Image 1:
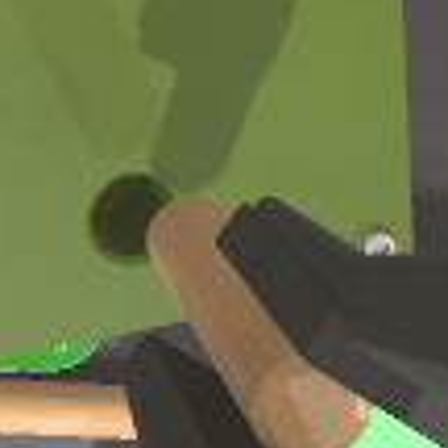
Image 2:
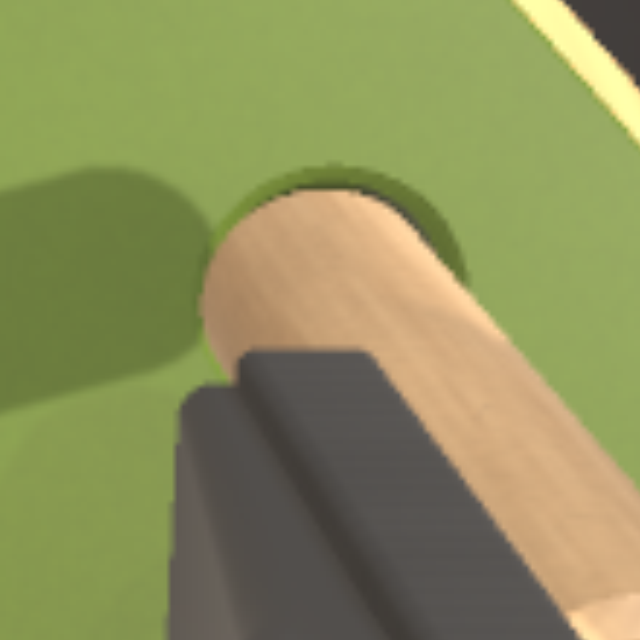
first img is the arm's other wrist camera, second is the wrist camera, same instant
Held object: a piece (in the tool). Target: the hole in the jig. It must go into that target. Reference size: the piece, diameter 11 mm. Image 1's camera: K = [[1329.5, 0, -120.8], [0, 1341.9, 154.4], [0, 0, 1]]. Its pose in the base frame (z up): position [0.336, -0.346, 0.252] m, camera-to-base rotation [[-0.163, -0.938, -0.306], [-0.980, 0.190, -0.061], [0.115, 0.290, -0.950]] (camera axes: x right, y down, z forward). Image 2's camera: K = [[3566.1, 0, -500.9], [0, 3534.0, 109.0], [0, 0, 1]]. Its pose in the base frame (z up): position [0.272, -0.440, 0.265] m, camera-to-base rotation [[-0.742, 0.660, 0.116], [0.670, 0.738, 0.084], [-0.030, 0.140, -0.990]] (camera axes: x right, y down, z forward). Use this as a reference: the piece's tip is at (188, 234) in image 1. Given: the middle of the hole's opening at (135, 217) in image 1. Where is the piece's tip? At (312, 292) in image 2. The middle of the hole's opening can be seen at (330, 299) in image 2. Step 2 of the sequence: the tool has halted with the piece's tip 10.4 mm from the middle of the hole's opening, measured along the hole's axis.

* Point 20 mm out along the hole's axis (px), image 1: (185, 273)
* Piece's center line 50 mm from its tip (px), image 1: (311, 408)
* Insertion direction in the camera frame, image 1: [-0.12, -0.29, 0.95]
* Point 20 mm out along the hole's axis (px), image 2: (420, 384)
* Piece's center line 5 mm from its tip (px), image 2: (336, 325)
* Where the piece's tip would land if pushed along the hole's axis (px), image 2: (272, 253)
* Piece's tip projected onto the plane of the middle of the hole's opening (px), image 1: (162, 207)
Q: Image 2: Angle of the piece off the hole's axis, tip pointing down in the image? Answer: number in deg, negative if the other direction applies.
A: -7
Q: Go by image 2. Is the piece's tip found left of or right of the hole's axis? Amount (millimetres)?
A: Left, 3.0 mm
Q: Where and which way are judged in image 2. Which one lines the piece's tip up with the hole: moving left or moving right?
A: Right
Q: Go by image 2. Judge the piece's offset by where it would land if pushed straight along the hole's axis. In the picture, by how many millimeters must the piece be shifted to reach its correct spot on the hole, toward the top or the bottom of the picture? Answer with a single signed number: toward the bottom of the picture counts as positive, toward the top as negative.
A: +2.3 mm
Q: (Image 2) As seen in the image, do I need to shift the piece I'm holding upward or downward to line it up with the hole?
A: downward
